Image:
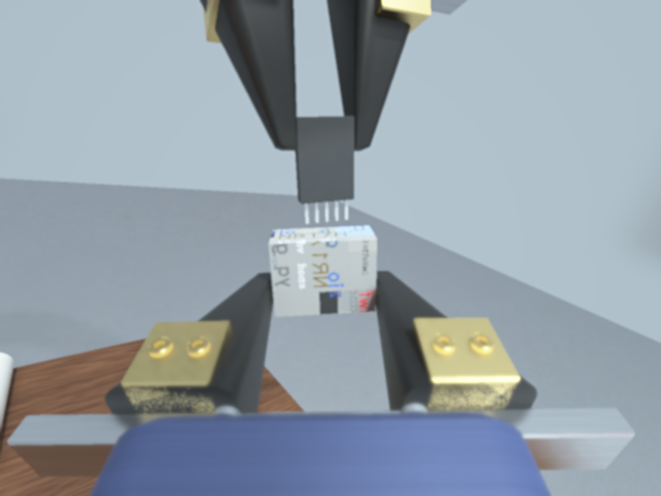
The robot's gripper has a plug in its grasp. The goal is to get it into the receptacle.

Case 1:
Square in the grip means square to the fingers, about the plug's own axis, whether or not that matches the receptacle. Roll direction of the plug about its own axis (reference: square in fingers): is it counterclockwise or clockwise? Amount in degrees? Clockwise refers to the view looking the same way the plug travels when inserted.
Clockwise, 7.3°

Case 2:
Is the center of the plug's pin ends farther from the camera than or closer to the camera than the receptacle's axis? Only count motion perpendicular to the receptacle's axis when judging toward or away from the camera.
Farther

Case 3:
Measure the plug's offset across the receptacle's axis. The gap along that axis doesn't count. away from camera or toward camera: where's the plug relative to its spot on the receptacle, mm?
away from camera, 7 mm

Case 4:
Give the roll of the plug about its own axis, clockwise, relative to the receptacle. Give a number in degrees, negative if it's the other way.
-12.8
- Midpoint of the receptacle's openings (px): (327, 231)
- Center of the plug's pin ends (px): (326, 221)
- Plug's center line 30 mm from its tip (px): (324, 129)
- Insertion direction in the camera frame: [0.03, 0.94, 0.34]
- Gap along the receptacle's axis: 2 mm
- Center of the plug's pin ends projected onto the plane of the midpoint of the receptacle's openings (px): (326, 225)
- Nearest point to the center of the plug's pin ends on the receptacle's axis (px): (327, 227)
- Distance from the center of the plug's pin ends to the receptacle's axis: 7 mm
